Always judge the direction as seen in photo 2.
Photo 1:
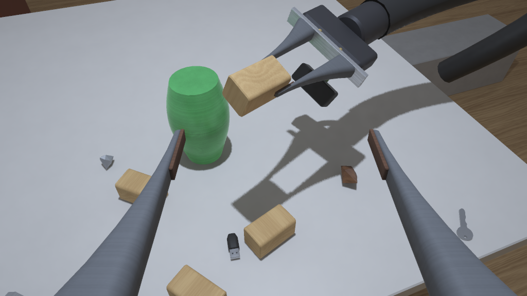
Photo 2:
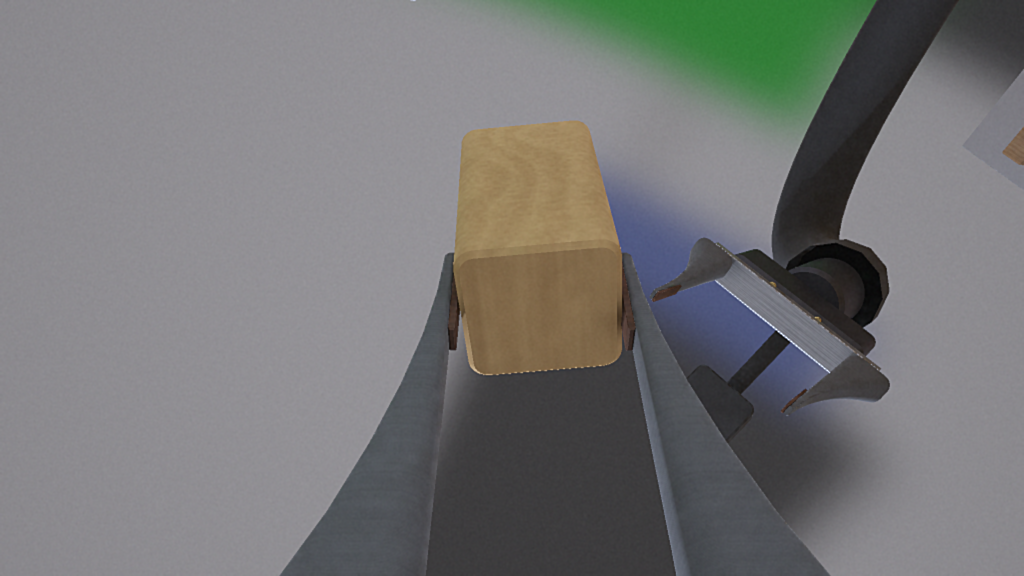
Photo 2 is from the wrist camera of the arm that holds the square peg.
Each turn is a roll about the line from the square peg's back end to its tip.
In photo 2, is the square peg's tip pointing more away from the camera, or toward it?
away
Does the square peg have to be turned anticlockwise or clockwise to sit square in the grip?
clockwise
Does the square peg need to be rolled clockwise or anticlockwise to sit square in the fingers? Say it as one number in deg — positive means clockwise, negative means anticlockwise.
5
